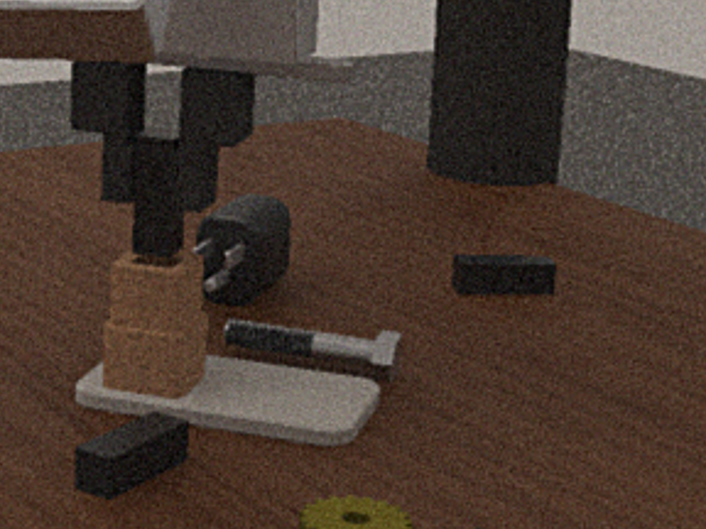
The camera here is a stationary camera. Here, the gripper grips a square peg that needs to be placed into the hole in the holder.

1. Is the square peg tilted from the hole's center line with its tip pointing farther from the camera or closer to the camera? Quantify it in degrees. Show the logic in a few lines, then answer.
If it were straight, the square peg would be seen about 74° from end-on
It's seen about 74° from end-on
Its tail end leans 74 - 74 = 0°
Answer: 0°

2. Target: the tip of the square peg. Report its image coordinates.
[157, 250]

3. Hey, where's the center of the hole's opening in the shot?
[158, 260]

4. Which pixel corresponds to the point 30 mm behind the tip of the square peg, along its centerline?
[160, 162]

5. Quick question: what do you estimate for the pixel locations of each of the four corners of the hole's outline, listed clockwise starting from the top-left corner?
[129, 262], [144, 251], [187, 257], [172, 268]

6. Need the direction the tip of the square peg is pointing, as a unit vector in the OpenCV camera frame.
[-0.03, 0.96, 0.27]

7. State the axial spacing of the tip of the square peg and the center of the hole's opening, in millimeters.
2.9 mm

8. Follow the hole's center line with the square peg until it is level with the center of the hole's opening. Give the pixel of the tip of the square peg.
[157, 259]

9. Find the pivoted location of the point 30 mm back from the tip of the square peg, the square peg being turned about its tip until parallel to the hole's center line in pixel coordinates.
[160, 162]

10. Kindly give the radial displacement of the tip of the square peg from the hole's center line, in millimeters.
0.8 mm
